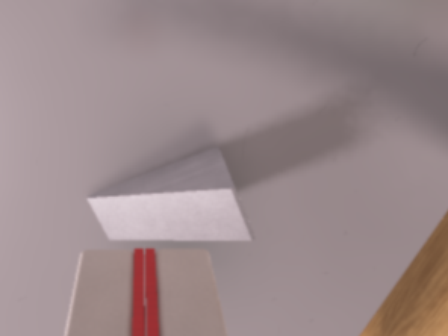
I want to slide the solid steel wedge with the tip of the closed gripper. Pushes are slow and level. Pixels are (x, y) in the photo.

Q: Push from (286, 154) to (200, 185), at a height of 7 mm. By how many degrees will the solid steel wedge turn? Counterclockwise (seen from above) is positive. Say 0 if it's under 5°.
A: 0
